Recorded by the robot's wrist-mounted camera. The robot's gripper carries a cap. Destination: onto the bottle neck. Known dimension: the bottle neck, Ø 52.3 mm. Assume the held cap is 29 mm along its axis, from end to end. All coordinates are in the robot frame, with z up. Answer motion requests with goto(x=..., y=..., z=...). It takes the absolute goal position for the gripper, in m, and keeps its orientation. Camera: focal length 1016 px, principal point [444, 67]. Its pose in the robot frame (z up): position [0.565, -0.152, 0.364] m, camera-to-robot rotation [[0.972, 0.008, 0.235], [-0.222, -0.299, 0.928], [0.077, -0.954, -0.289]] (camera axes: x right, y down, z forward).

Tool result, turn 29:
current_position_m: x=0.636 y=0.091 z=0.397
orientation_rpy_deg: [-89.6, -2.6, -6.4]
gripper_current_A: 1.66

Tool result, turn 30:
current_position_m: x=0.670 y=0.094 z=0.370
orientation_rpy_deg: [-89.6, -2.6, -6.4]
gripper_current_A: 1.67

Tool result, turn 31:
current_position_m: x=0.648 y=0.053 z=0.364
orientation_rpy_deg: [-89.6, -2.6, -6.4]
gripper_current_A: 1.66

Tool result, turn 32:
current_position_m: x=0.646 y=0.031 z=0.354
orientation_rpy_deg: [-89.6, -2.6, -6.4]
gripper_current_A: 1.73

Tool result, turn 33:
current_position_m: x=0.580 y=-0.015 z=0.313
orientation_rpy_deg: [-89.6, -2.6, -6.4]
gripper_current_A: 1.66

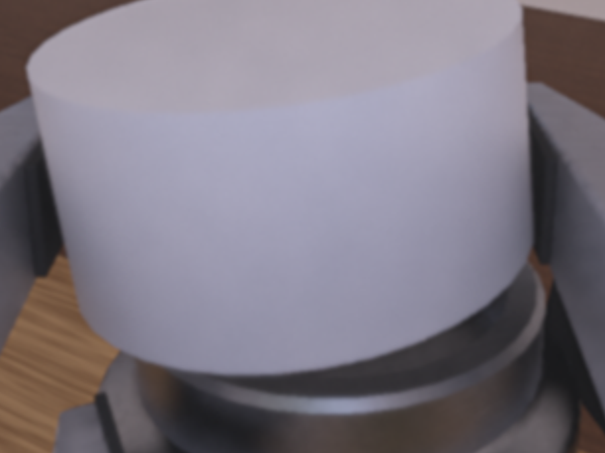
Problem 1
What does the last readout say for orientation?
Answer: [-89.6, -2.6, -6.4]
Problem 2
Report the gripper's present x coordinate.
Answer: 0.580
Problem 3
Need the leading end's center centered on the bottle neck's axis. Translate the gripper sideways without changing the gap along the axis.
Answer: goto(x=0.584, y=-0.016, z=0.313)
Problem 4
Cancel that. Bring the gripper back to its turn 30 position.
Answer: goto(x=0.670, y=0.094, z=0.370)
